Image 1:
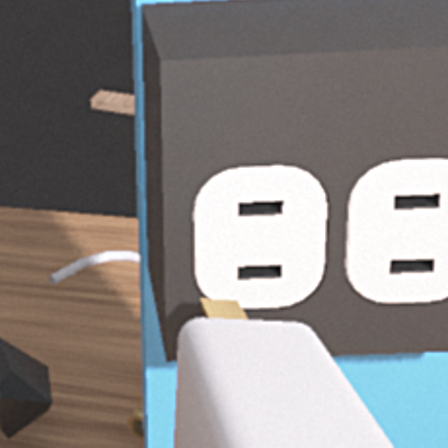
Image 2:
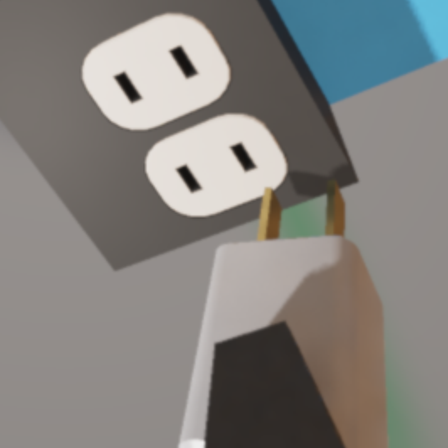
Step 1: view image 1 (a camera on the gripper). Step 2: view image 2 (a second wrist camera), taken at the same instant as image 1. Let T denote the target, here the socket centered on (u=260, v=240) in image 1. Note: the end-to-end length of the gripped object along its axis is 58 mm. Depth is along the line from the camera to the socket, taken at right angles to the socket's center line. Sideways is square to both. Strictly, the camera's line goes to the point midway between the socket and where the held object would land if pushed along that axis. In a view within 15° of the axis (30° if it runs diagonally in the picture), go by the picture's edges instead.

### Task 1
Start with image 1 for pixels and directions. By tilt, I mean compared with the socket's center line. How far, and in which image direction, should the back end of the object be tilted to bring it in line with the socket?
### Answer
4.7° to the left
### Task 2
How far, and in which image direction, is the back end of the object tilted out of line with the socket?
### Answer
4.7° to the right
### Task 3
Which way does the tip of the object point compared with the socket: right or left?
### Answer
Left
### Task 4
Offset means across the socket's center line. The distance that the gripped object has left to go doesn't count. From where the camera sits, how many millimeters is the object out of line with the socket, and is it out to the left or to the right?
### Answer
12 mm, to the left
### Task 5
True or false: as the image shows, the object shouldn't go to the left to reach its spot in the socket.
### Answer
True
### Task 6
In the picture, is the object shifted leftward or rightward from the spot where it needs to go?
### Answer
It's shifted leftward.
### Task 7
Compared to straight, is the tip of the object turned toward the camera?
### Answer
No
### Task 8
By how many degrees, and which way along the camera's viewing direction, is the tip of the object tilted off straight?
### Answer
13.4° away from the camera
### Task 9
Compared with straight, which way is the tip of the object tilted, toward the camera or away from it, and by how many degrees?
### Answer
Away from the camera, 13.4°
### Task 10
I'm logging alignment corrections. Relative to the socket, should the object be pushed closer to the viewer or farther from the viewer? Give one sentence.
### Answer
It should be pushed closer to the viewer.
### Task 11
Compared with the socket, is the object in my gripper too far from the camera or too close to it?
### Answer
It's too far from the camera.
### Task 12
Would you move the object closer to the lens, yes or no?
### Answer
Yes
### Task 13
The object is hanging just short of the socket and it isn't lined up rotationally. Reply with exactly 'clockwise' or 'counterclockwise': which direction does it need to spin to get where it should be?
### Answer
counterclockwise
